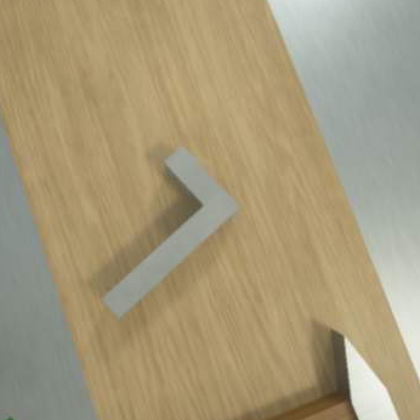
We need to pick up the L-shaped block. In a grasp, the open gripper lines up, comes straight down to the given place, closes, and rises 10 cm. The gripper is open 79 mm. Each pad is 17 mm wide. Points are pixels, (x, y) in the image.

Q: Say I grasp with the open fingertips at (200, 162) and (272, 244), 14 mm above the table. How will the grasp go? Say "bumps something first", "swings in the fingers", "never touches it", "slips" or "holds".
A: bumps something first
